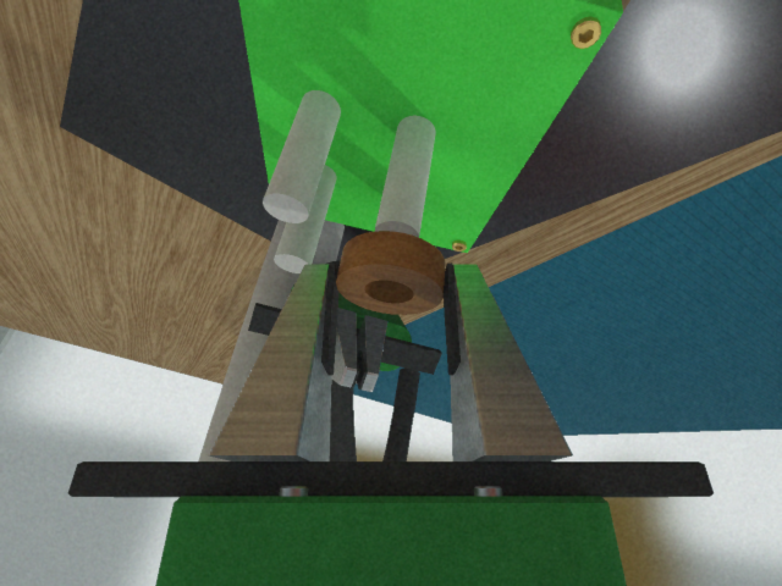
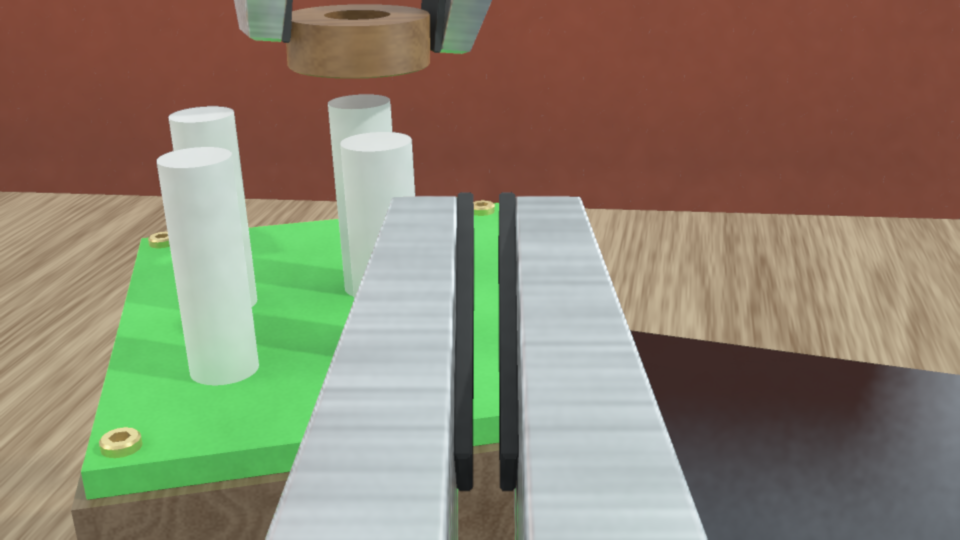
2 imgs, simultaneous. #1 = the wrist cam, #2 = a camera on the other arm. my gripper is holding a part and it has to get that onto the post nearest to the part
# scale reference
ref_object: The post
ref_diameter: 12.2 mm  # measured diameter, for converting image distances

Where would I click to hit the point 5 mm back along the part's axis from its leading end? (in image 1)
[391, 277]
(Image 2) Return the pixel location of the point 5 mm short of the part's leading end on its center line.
[358, 38]
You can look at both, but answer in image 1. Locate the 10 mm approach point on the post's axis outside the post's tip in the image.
[390, 266]
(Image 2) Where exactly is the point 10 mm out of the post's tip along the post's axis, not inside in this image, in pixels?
[355, 50]
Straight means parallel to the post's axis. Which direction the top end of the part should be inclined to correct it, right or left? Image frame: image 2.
It should be inclined to the left.
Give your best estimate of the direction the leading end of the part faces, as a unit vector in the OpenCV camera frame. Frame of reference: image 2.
[0.00, 0.93, 0.37]
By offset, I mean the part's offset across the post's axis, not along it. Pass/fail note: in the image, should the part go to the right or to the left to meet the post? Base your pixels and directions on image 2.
To the left
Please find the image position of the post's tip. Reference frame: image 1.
[396, 234]
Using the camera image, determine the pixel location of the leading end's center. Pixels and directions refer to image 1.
[393, 260]
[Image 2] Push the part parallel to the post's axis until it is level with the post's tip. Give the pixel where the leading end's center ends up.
[362, 102]
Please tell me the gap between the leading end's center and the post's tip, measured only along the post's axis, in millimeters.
7.5
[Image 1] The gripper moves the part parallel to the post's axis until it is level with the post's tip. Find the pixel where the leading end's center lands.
[398, 237]
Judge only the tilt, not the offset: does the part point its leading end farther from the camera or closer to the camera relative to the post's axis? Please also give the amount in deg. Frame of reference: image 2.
0°
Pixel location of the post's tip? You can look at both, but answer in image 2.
[359, 101]
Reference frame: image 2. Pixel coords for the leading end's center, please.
[359, 64]
